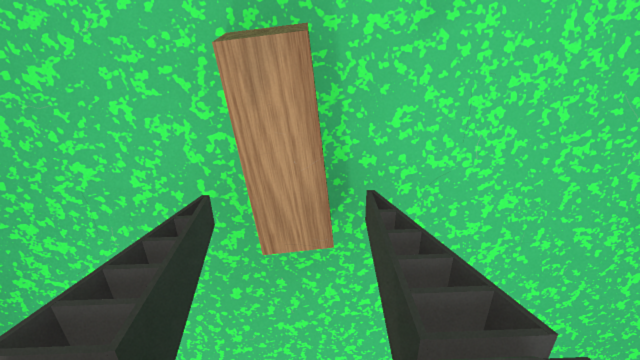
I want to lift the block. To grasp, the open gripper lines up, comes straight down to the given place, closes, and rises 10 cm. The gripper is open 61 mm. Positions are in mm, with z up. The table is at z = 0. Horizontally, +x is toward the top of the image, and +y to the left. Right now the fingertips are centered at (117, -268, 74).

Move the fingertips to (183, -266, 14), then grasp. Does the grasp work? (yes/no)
no

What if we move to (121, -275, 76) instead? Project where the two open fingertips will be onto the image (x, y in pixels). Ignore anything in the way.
(227, 204) and (385, 199)

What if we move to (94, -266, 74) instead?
(213, 254) and (356, 249)

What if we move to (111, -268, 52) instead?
(224, 194) and (358, 190)

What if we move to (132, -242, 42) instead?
(165, 144) and (301, 140)
